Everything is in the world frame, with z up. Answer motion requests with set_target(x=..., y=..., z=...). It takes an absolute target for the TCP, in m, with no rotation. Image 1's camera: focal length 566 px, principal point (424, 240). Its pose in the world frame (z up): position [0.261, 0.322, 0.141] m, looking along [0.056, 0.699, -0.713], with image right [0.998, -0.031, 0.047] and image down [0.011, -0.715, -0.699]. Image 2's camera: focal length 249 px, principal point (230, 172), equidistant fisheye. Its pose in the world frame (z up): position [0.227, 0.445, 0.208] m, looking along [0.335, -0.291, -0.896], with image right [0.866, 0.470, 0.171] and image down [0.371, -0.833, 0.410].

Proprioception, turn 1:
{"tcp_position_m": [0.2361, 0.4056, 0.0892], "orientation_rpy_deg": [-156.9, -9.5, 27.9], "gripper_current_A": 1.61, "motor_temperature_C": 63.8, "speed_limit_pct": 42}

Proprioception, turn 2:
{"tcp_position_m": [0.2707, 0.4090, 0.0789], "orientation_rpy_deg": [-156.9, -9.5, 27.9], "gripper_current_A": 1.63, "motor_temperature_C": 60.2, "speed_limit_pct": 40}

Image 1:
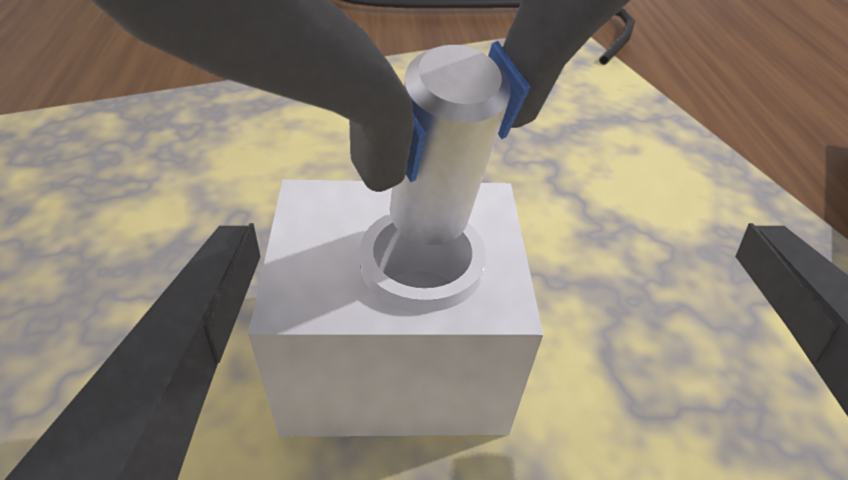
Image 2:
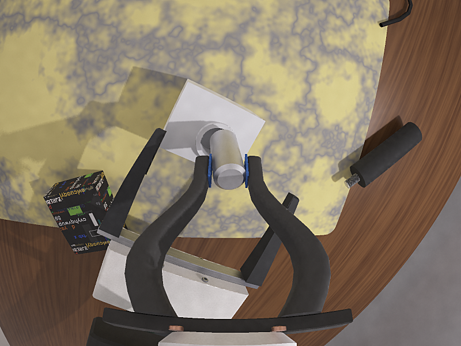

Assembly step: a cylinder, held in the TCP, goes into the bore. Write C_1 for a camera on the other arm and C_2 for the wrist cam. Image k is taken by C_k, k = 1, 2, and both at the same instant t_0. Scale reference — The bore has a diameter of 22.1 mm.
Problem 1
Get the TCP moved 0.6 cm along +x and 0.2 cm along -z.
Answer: set_target(x=0.2767, y=0.4090, z=0.0769)
